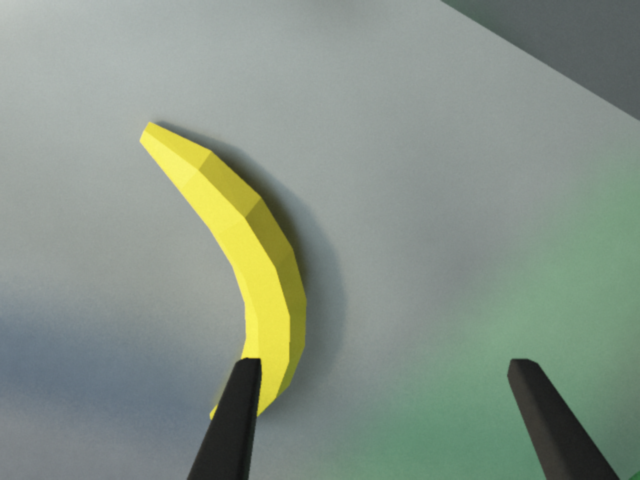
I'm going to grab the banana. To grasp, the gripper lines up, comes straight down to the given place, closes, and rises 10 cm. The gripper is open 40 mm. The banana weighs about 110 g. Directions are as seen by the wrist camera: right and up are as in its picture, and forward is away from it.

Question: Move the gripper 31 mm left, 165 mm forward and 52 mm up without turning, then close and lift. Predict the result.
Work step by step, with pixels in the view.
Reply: Open fingertips: (232, 170) and (319, 171)
Their height above the table: 19 mm
Way in: clear.
Between the pads: nothing. They close 8 mm to the side of it.
Answer: The fingers miss it, and close on air.

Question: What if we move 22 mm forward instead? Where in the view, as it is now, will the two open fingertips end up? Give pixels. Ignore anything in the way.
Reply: (273, 342) and (472, 343)

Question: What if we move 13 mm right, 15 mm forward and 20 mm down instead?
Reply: (338, 455) and (550, 456)

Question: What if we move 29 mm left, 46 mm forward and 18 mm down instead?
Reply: (164, 395) and (327, 396)

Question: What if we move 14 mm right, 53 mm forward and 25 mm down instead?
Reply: (339, 417) and (495, 417)

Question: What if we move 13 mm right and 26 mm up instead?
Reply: (344, 209) and (590, 210)

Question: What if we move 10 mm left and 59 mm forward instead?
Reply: (247, 317) and (397, 317)

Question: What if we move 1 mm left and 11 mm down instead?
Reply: (256, 435) and (502, 436)
